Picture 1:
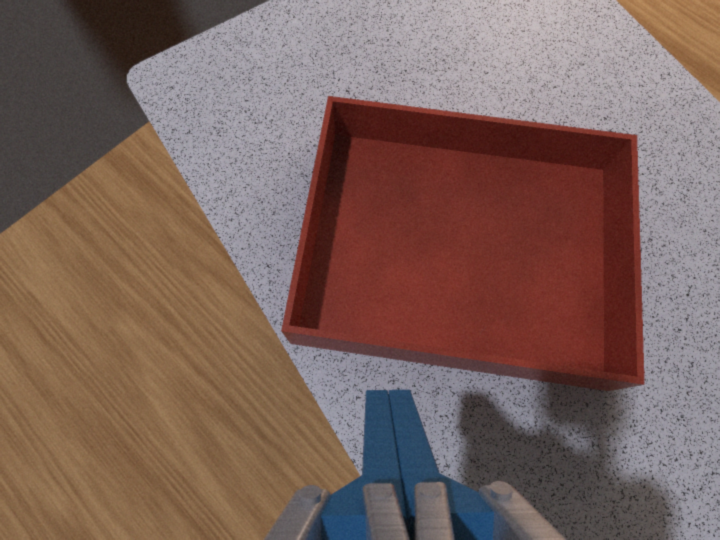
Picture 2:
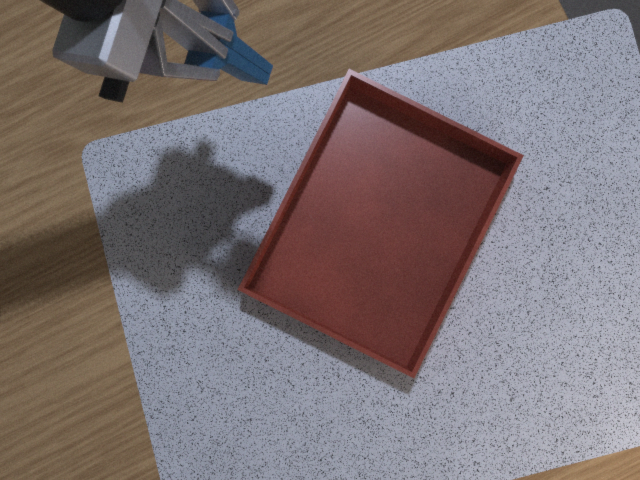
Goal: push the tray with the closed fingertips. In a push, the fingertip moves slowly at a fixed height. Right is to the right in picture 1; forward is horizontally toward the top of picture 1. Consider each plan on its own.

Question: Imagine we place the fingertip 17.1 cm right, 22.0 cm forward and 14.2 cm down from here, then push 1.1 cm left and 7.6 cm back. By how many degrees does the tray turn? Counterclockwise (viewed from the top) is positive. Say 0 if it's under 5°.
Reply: -23

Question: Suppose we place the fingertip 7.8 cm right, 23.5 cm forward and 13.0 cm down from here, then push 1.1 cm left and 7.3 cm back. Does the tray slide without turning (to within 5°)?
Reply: Yes

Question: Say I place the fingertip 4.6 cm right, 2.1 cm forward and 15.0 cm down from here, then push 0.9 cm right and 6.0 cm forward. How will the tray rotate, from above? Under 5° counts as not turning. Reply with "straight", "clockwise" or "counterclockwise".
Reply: straight

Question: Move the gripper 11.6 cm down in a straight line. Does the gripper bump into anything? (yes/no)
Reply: no

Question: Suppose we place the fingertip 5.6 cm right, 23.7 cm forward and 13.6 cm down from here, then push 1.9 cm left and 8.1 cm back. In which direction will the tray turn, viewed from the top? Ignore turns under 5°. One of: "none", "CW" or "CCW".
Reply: CCW

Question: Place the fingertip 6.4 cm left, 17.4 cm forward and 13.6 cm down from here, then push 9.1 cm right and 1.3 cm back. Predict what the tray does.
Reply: It slides, and turns clockwise by about 5° (seen from above).
